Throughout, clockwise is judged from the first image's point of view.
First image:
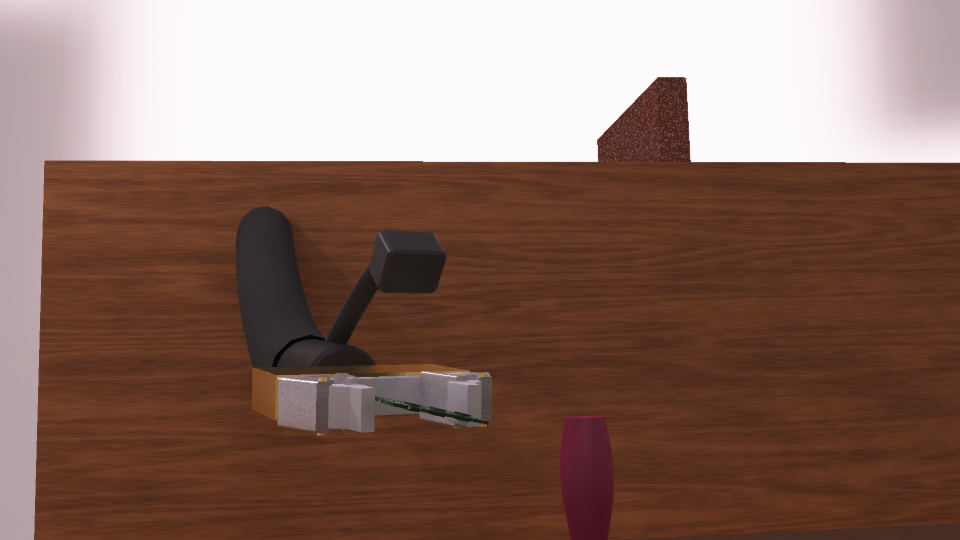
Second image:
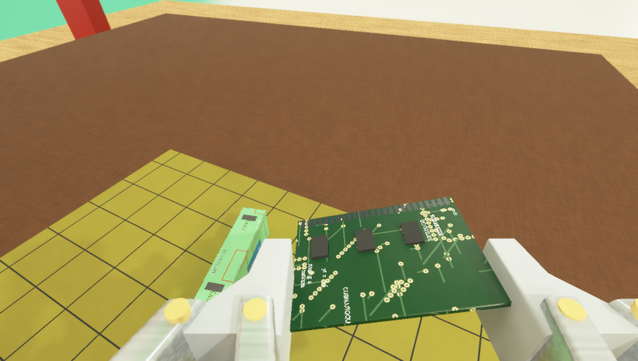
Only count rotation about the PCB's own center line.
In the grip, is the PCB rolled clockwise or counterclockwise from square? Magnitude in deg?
12° clockwise
